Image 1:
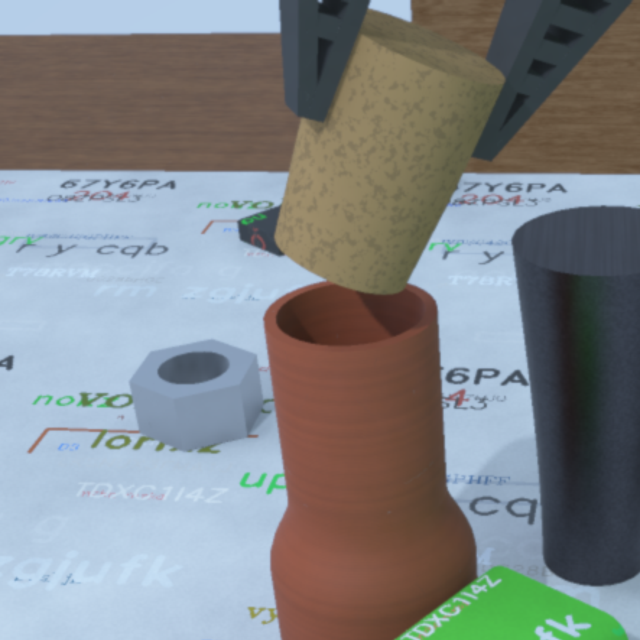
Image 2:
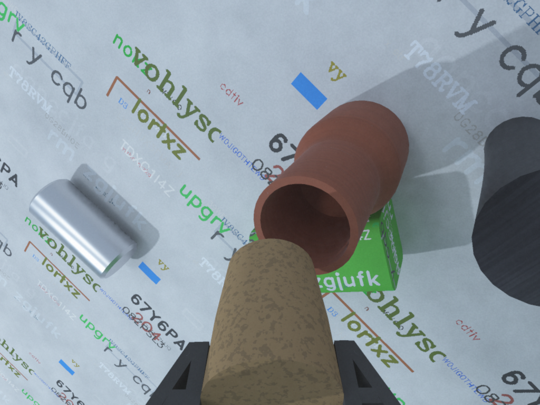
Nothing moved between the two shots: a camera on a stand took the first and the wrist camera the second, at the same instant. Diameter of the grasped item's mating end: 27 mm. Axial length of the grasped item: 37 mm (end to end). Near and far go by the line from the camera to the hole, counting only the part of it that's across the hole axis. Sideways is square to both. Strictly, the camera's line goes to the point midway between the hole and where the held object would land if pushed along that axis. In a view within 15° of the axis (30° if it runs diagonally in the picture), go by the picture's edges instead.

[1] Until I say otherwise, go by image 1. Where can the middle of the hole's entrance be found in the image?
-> (350, 312)
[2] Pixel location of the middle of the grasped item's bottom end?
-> (341, 259)
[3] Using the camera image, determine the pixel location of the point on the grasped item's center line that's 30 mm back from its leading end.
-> (403, 88)
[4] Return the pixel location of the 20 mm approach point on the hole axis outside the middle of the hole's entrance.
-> (340, 205)
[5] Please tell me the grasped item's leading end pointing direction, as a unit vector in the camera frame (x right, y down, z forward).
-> [-0.37, 0.79, 0.49]
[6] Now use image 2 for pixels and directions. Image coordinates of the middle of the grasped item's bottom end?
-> (270, 271)
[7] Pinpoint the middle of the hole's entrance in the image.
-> (303, 227)
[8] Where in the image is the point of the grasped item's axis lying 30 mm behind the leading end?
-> (271, 370)
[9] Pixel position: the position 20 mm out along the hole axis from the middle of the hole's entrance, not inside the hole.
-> (278, 263)
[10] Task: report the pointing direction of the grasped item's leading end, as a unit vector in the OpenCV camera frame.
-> [-0.01, -0.57, 0.82]
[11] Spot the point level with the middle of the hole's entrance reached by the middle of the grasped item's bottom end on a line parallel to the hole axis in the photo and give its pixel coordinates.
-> (288, 247)
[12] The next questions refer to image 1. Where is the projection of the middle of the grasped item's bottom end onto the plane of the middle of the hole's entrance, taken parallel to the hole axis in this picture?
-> (348, 334)
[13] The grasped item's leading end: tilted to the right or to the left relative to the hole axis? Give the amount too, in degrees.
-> Left, 24°
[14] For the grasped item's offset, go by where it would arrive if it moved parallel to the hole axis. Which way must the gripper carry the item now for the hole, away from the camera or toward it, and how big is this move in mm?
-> Away from the camera, 8.9 mm.
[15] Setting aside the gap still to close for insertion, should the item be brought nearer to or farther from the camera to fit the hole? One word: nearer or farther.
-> farther
